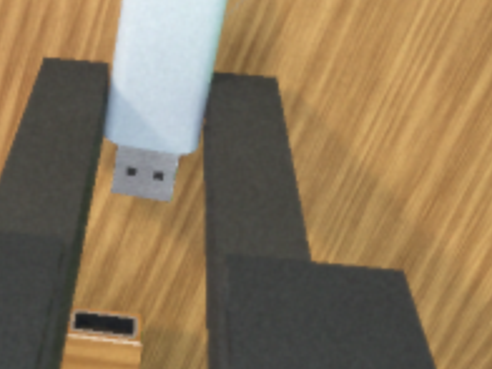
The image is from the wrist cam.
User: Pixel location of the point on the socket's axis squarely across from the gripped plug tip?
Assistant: [115, 207]

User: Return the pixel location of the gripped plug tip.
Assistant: [141, 191]

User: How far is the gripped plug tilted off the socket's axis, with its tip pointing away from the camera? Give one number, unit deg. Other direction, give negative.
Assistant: -1

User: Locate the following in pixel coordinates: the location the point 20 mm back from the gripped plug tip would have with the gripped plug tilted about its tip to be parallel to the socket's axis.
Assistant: [151, 103]

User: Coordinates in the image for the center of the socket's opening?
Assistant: [104, 323]

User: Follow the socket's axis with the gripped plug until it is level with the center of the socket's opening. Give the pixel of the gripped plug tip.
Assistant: [128, 304]

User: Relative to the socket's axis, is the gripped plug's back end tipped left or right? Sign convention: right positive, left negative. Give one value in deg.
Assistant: +3

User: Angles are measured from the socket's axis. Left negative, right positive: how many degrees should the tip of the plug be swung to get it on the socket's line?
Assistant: 3°

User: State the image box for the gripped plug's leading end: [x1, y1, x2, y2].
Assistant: [110, 180, 171, 203]

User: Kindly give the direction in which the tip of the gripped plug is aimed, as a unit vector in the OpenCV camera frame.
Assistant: [-0.14, 0.91, 0.38]

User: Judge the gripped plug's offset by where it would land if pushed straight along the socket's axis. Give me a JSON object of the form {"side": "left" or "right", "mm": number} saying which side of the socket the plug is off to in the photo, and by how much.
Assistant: {"side": "right", "mm": 5}

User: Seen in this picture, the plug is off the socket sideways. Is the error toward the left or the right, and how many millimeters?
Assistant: Toward the right, 5 mm

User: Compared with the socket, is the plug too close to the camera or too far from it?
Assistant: Too far

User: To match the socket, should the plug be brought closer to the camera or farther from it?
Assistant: Closer

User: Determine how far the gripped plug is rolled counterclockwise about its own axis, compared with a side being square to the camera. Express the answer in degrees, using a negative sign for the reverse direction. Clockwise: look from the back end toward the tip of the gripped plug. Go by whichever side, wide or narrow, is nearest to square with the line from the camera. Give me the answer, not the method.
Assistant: +2
